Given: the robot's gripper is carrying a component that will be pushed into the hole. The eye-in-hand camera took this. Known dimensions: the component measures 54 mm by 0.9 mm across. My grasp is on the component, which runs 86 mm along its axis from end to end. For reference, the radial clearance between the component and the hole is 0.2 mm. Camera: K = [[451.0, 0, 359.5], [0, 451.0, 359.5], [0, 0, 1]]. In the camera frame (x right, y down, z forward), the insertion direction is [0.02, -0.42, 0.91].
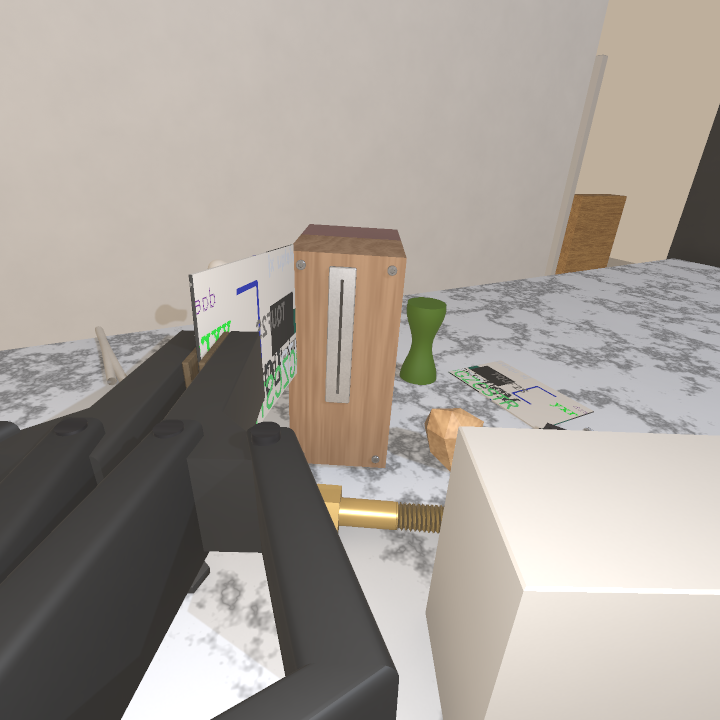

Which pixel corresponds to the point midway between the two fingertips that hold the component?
[224, 364]
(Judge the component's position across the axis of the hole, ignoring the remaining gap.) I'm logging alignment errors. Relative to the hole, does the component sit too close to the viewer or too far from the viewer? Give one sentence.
It sits too close to the viewer.
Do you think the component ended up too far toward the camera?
Yes
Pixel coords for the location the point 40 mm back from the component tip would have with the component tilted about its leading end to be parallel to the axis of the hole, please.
[276, 350]
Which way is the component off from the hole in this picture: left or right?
left
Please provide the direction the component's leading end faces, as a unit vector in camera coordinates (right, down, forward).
[0.12, -0.32, 0.94]
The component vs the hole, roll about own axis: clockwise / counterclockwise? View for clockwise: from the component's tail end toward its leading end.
Counterclockwise
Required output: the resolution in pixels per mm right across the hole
2.3
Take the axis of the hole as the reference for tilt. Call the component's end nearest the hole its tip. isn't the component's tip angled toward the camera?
no
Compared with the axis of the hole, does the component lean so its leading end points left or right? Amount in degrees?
Right, 7 deg
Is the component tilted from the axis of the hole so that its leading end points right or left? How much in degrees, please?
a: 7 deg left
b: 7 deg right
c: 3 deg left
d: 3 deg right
b
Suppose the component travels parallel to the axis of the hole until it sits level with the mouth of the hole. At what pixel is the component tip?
[296, 306]
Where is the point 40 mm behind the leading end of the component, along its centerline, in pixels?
[263, 337]
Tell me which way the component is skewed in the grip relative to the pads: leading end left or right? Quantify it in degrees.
Right, 5 deg
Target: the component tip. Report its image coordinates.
[294, 311]
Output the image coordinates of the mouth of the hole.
[339, 340]
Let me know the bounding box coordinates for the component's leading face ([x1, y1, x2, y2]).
[291, 247, 297, 369]
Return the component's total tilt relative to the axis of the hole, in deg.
8 deg
